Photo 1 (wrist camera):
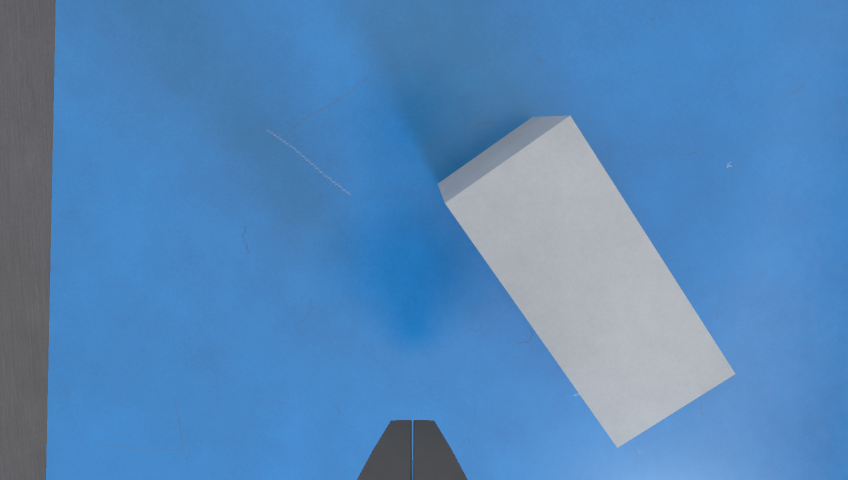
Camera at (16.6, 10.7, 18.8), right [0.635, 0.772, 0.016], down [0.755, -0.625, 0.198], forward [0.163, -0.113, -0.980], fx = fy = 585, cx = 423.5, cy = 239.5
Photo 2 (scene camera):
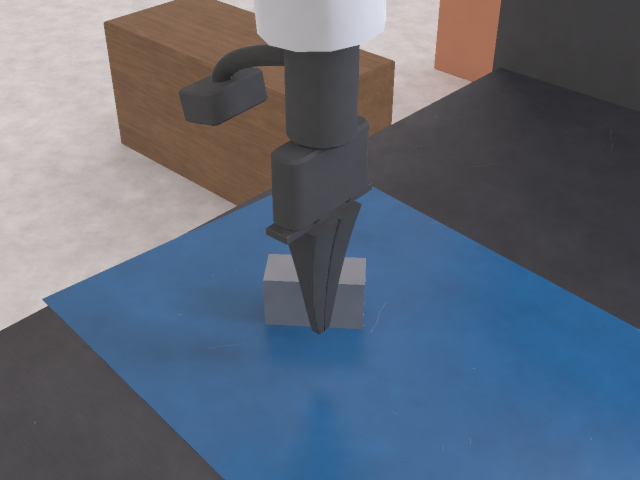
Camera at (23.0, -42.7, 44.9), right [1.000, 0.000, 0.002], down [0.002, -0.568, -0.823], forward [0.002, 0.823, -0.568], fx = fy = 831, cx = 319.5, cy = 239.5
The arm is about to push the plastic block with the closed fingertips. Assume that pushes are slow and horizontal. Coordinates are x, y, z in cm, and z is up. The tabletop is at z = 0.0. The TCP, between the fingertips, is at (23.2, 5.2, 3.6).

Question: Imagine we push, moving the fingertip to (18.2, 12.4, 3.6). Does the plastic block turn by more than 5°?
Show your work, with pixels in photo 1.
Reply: The push goes from (412, 430) to (505, 127).
In photo 1, it goes mostly up.
The center of mass is at (571, 269). Projected to the push's height, it's at (583, 280).
The push's line passes left of the center of mass.
Pushing up, left of the center of mass, turns it clockwise.
Answer: Yes

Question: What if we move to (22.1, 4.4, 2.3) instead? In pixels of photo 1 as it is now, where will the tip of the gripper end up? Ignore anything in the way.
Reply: (370, 400)

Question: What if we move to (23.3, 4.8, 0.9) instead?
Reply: (405, 399)
